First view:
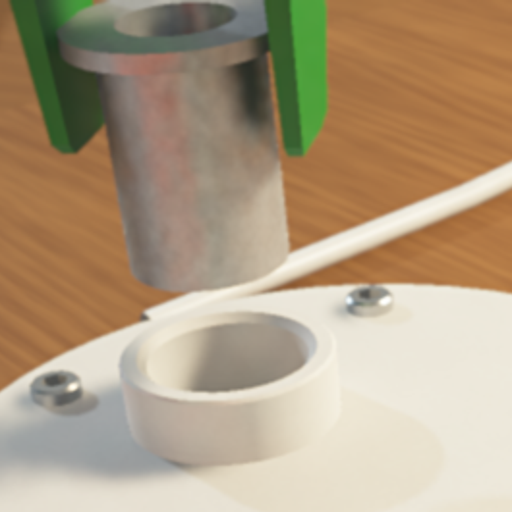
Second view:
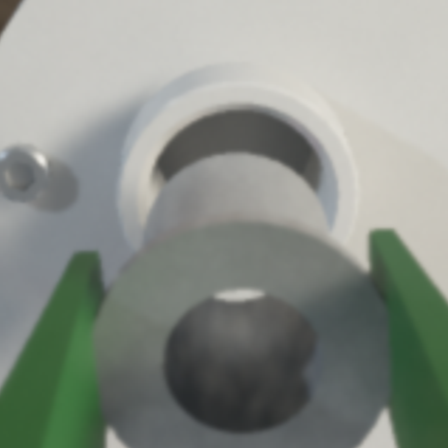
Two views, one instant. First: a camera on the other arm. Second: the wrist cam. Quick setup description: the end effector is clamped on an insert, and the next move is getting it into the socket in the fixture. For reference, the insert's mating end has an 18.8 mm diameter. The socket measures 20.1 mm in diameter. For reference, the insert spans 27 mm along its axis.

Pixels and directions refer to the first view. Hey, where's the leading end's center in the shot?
(210, 258)

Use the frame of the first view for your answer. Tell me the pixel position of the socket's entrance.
(227, 350)

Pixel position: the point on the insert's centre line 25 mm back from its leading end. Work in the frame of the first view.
(178, 37)

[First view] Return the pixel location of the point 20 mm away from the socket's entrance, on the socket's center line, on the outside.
(206, 190)

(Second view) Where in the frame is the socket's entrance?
(238, 199)

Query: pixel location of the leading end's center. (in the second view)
(235, 240)

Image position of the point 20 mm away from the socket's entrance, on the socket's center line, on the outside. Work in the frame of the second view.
(244, 272)

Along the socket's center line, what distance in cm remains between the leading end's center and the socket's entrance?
1.18 cm

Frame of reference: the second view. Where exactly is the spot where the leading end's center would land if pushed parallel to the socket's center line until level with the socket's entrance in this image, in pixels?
(232, 200)

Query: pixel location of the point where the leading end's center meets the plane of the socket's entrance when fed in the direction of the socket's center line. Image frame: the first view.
(222, 350)

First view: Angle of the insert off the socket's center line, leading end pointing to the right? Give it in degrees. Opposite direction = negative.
1

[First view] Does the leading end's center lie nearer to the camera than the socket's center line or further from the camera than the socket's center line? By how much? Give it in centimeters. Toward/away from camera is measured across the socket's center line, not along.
further, 0.01 cm

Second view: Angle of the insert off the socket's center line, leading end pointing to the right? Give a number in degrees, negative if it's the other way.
1
